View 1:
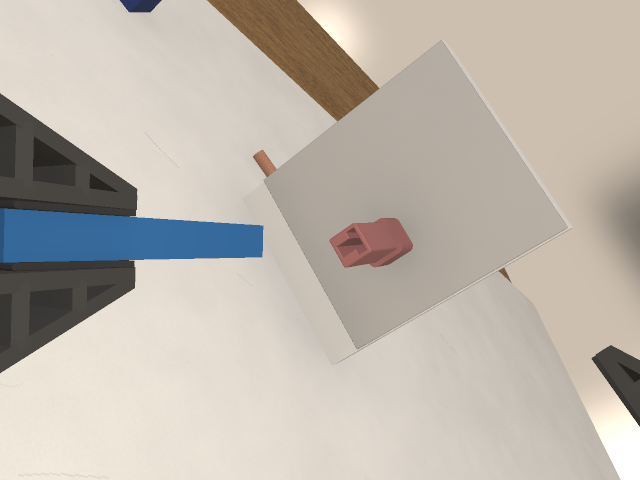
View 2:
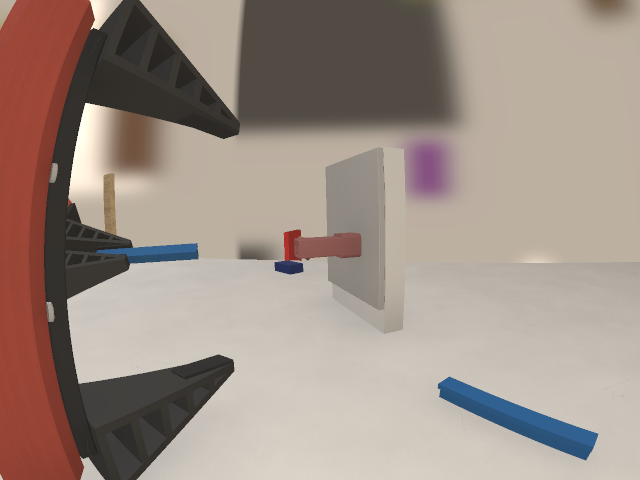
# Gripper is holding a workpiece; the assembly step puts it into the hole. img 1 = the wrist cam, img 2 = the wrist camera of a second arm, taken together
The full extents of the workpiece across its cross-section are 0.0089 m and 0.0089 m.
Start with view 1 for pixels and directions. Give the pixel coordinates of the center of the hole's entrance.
[349, 245]
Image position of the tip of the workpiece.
[249, 241]
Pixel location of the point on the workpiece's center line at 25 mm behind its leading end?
[190, 239]
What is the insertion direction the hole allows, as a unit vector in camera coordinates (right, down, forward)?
[0.45, -0.03, 0.89]
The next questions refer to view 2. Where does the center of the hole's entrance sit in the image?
[296, 248]
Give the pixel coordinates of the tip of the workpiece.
[197, 252]
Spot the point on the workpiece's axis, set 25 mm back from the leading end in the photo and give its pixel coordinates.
[162, 254]
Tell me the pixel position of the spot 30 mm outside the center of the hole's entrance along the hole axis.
[253, 251]
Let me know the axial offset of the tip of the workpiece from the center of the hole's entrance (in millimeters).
68
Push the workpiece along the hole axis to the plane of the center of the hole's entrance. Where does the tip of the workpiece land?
[295, 245]
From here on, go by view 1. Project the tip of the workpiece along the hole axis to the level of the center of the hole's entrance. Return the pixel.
[348, 235]
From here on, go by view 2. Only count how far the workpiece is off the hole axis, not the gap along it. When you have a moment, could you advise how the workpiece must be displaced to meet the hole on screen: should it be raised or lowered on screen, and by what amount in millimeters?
Lowered, 2 mm
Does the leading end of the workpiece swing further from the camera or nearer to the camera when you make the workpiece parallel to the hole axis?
further
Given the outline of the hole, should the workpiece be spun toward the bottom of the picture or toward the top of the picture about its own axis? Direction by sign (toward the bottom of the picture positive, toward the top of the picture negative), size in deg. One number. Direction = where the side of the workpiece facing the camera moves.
-33
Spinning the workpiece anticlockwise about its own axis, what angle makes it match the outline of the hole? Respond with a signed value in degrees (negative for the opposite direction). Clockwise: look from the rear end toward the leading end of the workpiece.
33
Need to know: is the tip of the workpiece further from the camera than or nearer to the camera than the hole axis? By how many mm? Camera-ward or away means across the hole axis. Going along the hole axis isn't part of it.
3 mm further
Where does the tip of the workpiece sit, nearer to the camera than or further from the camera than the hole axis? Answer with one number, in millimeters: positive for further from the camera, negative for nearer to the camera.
3
